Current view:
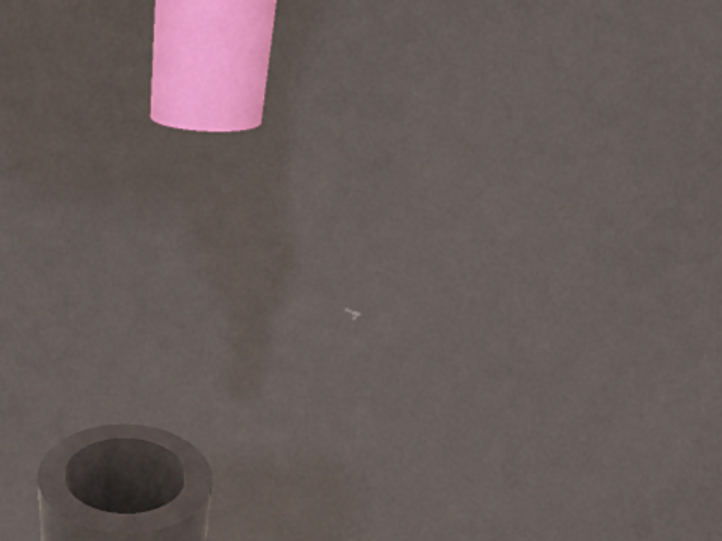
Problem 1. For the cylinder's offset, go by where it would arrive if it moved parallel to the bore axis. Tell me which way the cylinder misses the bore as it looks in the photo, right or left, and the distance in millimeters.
Right, 6 millimeters

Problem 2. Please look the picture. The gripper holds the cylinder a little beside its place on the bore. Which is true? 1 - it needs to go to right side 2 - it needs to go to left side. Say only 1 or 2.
2

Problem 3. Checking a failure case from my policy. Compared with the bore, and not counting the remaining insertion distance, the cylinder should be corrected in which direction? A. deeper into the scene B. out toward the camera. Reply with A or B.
B

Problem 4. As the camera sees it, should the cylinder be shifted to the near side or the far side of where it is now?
the near side

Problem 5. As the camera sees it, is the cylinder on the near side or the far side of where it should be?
the far side
